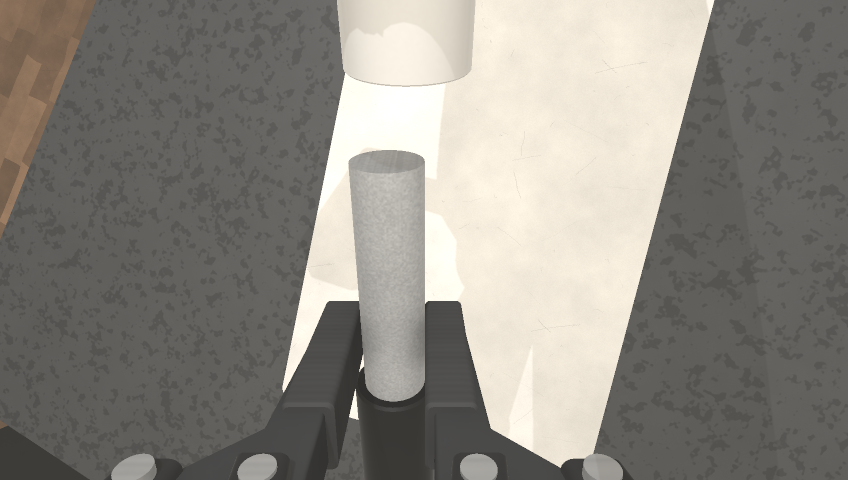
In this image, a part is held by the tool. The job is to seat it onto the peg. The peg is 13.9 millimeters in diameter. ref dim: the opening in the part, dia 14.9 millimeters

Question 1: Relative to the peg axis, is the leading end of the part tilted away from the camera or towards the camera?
away
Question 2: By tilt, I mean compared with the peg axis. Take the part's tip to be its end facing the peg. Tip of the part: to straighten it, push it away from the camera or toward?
Toward
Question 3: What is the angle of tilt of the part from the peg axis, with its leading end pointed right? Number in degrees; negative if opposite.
0
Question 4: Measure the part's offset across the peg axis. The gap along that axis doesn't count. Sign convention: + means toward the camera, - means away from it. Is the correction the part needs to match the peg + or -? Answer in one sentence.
The correction is -.
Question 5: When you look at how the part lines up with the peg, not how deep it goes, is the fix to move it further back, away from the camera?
Yes
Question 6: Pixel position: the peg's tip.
(386, 160)
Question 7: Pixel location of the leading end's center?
(407, 68)
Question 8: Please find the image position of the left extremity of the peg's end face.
(348, 161)
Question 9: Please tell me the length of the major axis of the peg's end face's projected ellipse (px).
76 px
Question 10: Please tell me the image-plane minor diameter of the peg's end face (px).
23 px
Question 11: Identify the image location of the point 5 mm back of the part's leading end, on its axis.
(407, 34)
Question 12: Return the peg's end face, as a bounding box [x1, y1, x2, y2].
[348, 150, 424, 173]
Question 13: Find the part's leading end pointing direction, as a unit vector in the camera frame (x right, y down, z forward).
[0.00, 0.82, 0.57]
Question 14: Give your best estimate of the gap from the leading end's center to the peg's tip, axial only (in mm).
16 mm
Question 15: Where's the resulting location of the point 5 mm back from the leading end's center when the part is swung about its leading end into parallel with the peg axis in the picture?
(407, 34)
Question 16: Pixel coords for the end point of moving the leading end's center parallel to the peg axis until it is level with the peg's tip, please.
(409, 166)
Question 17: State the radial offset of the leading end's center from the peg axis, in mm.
5 mm
